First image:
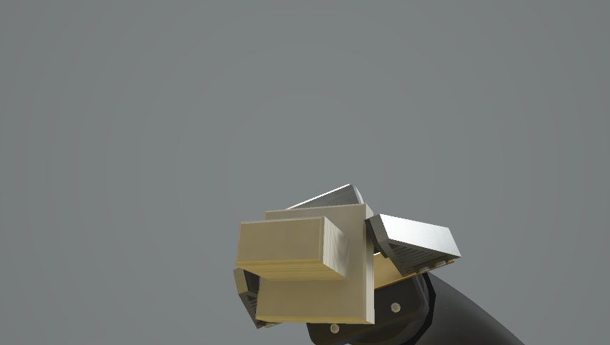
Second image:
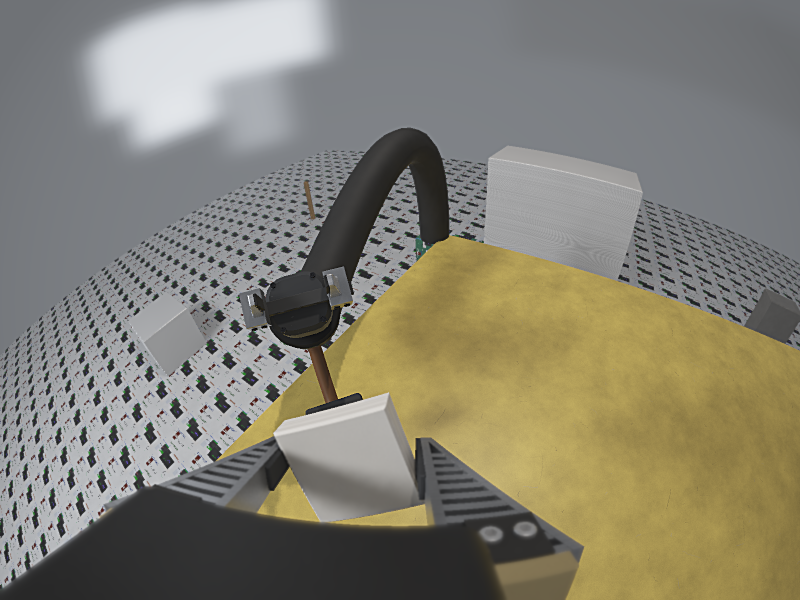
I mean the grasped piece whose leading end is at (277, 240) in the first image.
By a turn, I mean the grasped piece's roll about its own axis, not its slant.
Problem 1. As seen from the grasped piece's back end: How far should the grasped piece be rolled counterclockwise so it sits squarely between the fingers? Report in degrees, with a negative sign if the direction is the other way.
-19.0
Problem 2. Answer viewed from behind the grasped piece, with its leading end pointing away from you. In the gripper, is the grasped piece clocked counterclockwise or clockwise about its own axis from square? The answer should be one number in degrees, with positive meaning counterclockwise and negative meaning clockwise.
19.0
